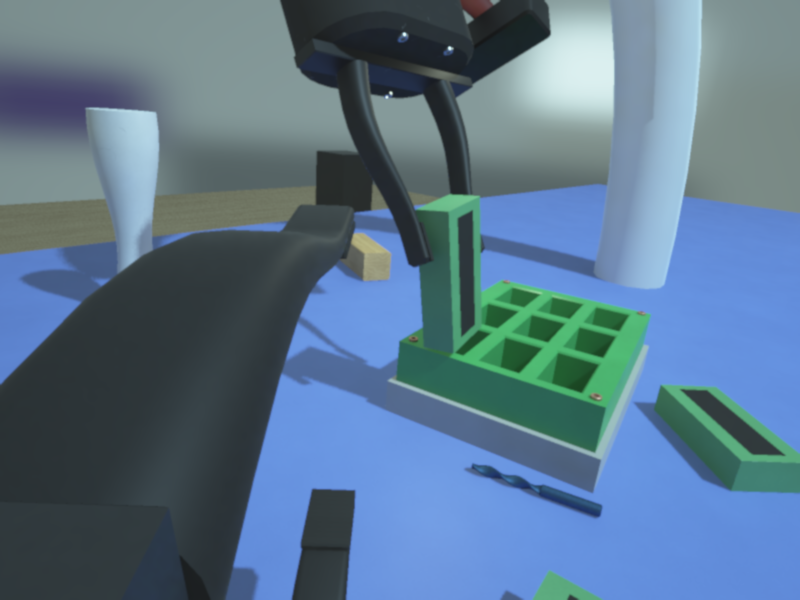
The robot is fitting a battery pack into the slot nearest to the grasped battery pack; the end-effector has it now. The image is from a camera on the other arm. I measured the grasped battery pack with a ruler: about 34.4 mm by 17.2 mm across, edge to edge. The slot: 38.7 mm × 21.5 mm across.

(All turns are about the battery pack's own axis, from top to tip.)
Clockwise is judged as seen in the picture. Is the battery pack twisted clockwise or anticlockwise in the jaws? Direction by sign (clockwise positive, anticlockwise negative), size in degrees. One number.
-10
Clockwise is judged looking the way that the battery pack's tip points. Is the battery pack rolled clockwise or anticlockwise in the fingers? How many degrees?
10° anticlockwise
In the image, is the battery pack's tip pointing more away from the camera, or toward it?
away
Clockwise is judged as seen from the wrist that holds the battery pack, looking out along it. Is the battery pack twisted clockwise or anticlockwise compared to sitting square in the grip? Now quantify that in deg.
10° anticlockwise
